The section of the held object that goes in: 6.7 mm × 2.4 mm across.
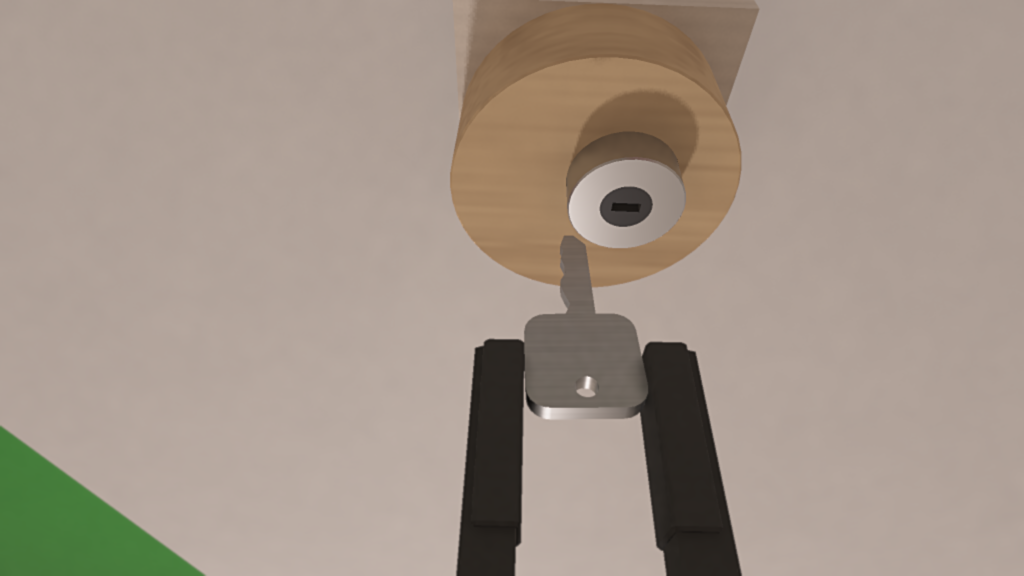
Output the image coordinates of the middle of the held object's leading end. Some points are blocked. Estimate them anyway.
(568, 239)
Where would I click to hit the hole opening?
(626, 207)
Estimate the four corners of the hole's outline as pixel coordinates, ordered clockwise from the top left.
(612, 202), (641, 203), (639, 212), (610, 210)
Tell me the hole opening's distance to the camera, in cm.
13.8 cm
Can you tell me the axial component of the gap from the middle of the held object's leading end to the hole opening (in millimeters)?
16.8 mm
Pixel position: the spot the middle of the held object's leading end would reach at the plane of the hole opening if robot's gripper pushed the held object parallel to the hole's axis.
(566, 191)
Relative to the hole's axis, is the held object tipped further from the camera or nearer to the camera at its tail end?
nearer
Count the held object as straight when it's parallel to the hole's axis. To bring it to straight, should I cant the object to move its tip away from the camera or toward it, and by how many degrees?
Tip toward the camera, 2°
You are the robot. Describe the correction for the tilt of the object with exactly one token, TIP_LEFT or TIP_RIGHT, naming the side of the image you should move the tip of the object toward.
TIP_RIGHT
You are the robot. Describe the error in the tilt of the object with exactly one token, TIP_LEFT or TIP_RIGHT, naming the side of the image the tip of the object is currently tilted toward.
TIP_LEFT
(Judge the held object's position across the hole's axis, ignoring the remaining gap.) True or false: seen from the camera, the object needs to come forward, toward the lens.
False
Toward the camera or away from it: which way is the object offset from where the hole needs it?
Toward
